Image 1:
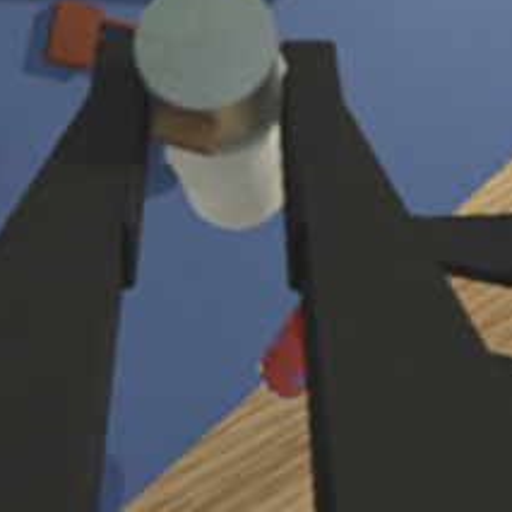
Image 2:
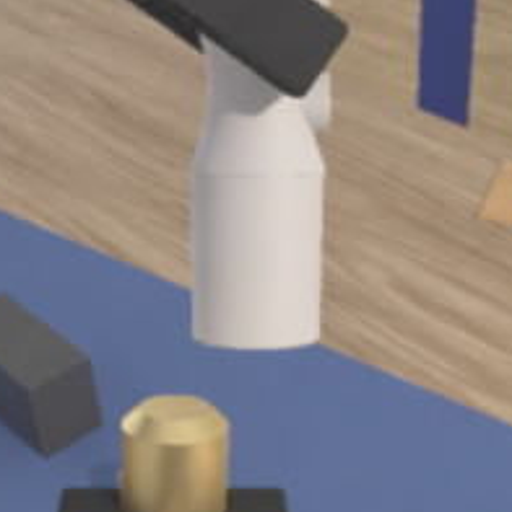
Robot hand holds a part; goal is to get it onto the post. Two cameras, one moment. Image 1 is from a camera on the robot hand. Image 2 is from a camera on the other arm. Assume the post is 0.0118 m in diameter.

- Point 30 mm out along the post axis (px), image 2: [181, 129]
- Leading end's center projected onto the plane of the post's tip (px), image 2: [254, 344]
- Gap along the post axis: 1.0 mm
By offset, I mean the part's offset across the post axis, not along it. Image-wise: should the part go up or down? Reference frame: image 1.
Down
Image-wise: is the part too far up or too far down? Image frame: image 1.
Too far up
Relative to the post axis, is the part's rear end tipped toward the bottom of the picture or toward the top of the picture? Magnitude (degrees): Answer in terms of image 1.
0°
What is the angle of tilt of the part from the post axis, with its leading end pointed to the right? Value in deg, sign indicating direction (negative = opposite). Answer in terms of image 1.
6
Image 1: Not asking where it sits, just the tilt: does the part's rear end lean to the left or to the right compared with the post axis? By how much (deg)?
6° left
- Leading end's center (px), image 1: [237, 175]
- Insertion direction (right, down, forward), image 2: [-0.02, 0.94, 0.33]
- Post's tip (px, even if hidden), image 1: [379, 272]
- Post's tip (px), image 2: [175, 407]
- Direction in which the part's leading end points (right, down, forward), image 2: [0.01, 0.97, 0.23]
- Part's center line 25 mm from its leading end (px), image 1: [225, 126]
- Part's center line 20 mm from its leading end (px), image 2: [256, 181]
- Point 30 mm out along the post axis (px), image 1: [421, 228]
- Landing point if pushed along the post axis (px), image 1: [236, 176]
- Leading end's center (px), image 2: [255, 337]
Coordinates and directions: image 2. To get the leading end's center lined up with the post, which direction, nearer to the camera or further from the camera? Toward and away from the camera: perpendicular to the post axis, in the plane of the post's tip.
Nearer
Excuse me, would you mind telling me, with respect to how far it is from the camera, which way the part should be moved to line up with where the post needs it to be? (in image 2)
Nearer the camera
